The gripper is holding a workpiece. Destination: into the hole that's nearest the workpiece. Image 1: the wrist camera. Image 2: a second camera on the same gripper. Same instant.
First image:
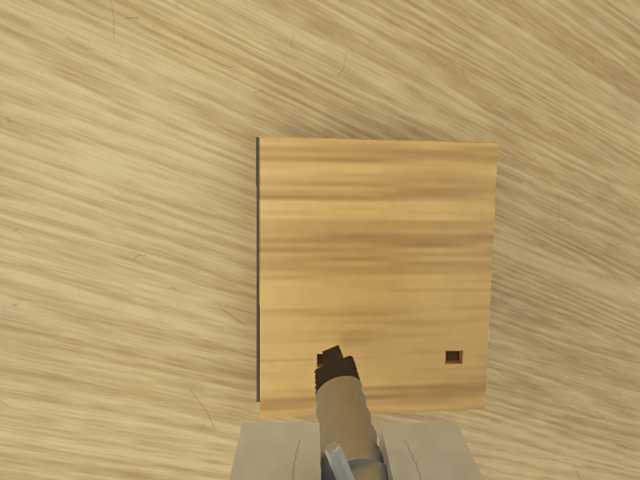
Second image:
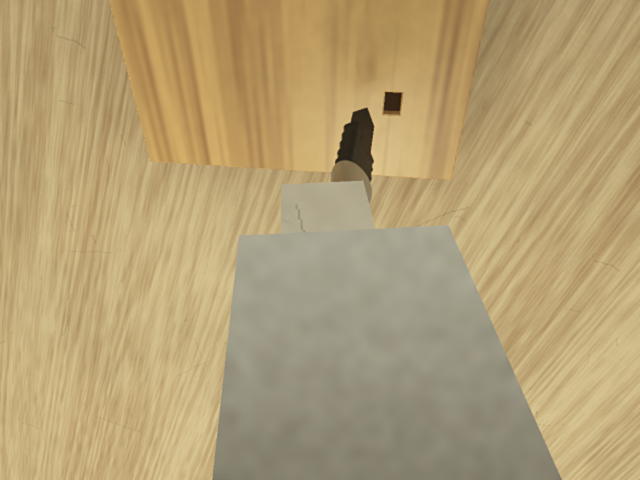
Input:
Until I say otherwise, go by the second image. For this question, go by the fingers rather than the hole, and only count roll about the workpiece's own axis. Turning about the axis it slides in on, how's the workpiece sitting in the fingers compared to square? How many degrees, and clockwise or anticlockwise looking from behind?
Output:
22.6 degrees anticlockwise
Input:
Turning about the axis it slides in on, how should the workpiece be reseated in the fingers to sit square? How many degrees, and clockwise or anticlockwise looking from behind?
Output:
22.6 degrees clockwise
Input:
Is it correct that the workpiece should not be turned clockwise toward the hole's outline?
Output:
No
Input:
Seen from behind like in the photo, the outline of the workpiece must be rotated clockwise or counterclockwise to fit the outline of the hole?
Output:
clockwise
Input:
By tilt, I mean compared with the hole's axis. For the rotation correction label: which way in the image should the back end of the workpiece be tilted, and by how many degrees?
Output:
Right, 1.9°
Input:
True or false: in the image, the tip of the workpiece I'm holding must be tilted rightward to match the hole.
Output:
False
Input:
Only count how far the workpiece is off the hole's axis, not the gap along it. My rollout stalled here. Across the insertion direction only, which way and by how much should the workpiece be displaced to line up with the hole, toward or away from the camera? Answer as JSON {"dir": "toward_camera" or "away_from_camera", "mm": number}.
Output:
{"dir": "away_from_camera", "mm": 0.7}
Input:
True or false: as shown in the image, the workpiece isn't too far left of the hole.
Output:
False
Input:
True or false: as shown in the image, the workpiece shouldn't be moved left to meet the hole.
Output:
True
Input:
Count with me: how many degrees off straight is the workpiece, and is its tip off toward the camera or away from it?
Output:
4.4 degrees, toward the camera.
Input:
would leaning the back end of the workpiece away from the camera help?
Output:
no
